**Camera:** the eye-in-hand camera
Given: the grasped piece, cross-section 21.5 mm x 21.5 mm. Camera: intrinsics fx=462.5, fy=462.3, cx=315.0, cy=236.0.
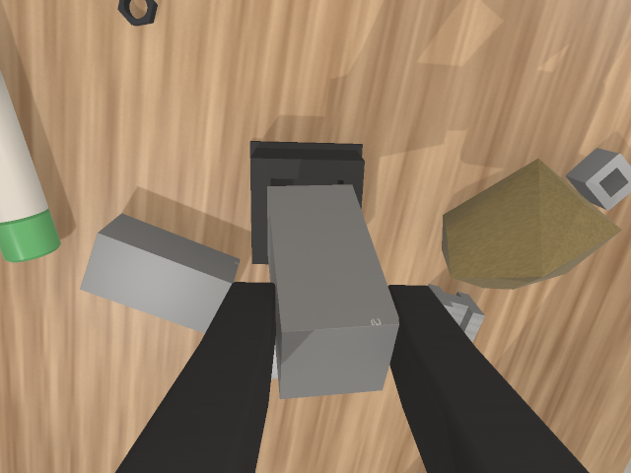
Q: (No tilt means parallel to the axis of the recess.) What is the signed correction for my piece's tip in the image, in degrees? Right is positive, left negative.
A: 4°

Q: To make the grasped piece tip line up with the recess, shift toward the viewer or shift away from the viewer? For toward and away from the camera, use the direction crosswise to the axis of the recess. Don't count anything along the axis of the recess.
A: Away

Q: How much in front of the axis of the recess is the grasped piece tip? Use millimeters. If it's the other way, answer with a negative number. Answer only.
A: 5.5

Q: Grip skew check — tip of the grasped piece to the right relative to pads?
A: No

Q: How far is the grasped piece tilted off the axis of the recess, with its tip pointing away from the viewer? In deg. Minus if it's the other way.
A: -21

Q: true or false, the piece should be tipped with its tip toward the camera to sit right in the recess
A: false

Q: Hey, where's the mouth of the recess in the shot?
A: [306, 214]

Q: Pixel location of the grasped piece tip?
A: [308, 219]

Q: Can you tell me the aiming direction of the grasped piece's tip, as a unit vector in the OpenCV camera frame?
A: [-0.13, -0.64, 0.76]

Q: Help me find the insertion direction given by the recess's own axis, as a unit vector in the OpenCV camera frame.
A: [-0.04, -0.34, 0.94]

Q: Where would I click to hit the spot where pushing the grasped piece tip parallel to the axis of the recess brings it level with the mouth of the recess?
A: [306, 197]
